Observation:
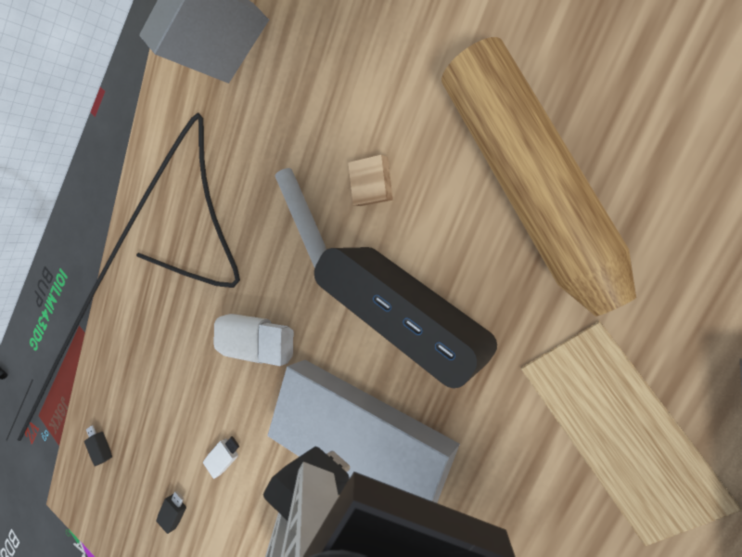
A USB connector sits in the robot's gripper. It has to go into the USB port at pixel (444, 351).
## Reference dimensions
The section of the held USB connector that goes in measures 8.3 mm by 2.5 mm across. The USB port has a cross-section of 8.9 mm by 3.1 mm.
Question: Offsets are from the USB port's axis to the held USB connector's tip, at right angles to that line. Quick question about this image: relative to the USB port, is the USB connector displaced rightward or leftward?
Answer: It's displaced leftward.
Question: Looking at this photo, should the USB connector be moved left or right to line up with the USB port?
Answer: It should be moved right.
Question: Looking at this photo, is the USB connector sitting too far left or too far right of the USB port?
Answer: It's sitting too far left.
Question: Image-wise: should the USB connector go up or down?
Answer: Up
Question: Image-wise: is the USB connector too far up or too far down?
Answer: Too far down
